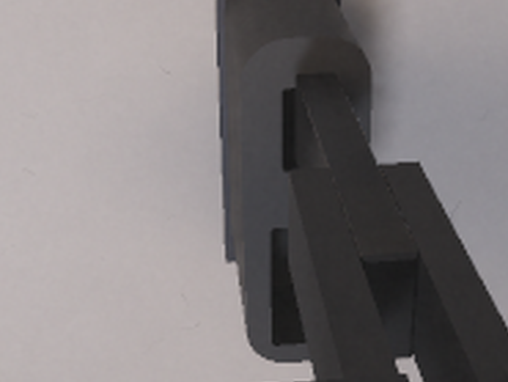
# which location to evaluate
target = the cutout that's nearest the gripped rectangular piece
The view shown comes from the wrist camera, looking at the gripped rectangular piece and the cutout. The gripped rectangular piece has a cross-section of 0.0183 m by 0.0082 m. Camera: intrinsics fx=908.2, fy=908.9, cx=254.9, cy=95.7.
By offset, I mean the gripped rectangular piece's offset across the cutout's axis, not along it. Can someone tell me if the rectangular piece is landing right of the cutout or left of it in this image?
It's landing right of it.

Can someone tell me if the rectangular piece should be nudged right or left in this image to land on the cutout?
It should be nudged left.

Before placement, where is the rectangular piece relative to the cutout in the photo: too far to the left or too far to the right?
It's too far to the right.

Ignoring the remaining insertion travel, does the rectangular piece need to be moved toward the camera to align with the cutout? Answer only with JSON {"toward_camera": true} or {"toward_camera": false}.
{"toward_camera": false}
